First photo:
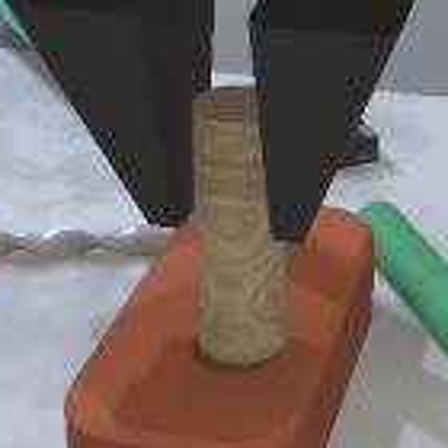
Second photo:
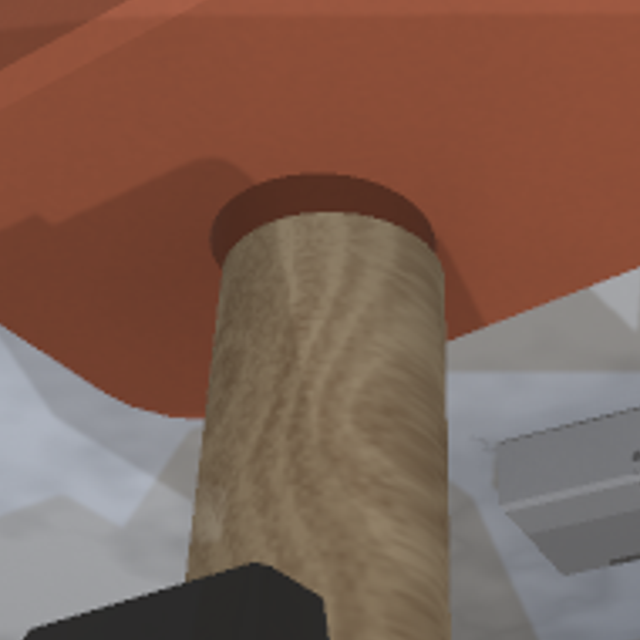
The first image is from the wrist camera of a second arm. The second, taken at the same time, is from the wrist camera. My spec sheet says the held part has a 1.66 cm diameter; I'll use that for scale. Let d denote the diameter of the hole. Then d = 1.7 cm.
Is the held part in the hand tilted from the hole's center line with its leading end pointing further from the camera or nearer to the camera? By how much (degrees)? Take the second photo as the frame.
0°
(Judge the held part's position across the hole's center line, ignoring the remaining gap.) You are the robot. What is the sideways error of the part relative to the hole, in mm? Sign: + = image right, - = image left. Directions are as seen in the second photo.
+0.9 mm
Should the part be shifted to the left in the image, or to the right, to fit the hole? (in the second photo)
It should be shifted to the left.
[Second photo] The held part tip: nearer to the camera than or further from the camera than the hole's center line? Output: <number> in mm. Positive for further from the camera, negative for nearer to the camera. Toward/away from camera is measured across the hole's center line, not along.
1.1
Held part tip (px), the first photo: (241, 337)
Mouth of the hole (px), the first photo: (234, 347)
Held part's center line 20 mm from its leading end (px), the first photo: (240, 244)
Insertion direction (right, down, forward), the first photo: [-0.01, 0.94, 0.35]
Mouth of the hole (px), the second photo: (322, 245)
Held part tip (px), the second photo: (333, 281)
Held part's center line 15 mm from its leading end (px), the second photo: (323, 472)
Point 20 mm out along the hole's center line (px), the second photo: (307, 501)
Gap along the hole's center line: 2.4 mm
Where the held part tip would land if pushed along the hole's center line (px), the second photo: (334, 255)
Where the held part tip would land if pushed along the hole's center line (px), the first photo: (241, 348)
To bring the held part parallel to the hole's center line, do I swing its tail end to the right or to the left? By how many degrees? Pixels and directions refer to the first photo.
0°
